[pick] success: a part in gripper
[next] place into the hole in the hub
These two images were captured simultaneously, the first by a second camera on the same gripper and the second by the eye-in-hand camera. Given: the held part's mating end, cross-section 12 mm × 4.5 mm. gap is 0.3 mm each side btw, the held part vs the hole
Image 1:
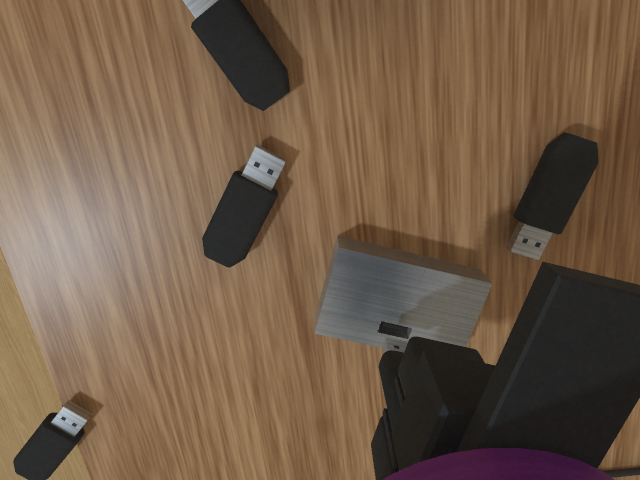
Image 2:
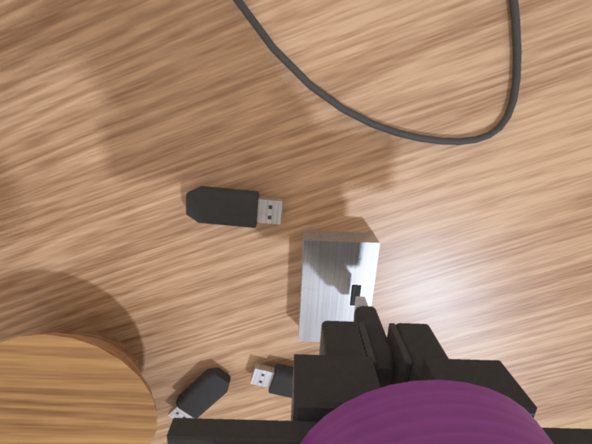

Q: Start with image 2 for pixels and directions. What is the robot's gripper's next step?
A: It's lined up and straight, so slide it straight in.

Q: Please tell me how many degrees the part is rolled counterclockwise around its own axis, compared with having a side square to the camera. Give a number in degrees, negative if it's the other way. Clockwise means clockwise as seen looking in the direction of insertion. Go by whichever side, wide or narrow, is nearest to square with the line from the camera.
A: -21
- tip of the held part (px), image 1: [399, 344]
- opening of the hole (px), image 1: [394, 330]
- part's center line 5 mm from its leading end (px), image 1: [401, 352]
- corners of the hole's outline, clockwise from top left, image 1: [381, 321], [412, 328], [408, 339], [377, 332]
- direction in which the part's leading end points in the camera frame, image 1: [-0.01, -0.34, 0.94]
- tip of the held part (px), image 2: [359, 306]
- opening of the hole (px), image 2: [355, 295]
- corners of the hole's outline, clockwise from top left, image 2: [351, 284], [361, 284], [359, 305], [349, 305]
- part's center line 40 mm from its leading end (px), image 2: [378, 368]
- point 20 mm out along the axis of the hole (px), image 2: [362, 319]
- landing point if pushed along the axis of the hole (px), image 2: [355, 295]
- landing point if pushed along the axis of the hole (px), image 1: [394, 330]
